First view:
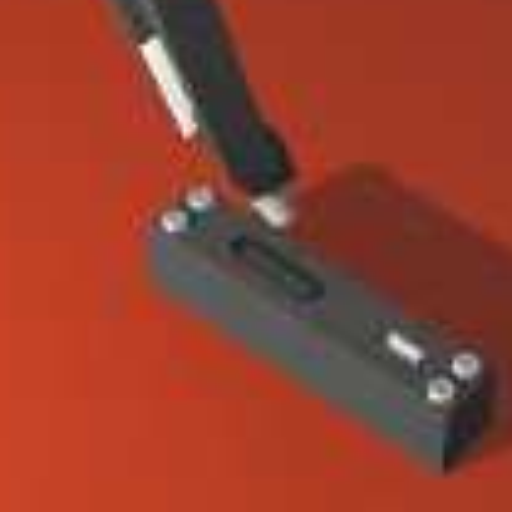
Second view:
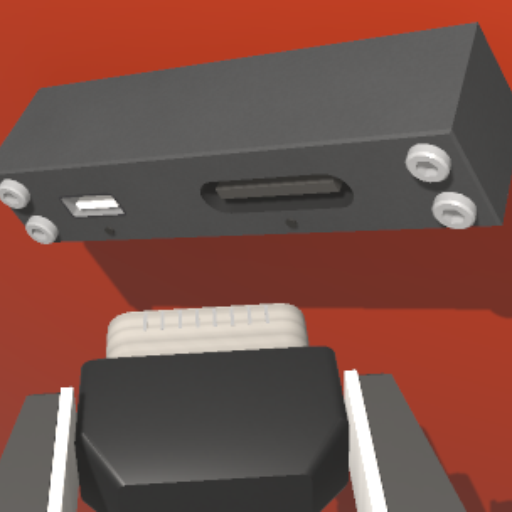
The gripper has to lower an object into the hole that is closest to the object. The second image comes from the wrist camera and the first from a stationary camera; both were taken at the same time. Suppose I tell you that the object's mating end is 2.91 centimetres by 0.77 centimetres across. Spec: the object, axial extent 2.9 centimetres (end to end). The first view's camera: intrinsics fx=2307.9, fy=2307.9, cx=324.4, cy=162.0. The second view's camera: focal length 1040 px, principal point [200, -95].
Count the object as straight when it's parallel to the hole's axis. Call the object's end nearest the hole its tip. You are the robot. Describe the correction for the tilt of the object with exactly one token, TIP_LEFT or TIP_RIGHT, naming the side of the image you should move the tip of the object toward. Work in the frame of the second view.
TIP_RIGHT
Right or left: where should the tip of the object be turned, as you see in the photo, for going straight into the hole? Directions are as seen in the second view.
right
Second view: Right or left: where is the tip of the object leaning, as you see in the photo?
left
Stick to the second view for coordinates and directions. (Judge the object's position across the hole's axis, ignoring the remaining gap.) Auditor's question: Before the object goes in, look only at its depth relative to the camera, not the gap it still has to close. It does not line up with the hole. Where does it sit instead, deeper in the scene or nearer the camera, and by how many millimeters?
Nearer the camera, 1.9 mm
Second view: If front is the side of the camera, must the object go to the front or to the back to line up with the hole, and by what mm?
To the back, 1.9 mm.
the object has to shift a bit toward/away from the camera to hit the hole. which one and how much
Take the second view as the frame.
away, 1.9 mm
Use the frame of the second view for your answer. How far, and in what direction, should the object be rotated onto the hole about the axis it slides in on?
25 degrees counterclockwise
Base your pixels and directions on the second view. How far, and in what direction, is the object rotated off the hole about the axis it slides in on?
25 degrees clockwise
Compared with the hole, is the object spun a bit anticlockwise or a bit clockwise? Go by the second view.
clockwise
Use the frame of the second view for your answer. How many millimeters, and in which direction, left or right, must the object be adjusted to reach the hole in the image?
2.1 mm, right
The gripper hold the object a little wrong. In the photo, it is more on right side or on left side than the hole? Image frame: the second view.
Left side
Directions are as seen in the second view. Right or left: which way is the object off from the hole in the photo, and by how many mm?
Left, 2.1 mm
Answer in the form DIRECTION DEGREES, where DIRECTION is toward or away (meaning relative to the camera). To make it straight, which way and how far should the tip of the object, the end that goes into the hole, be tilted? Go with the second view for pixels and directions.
toward 20
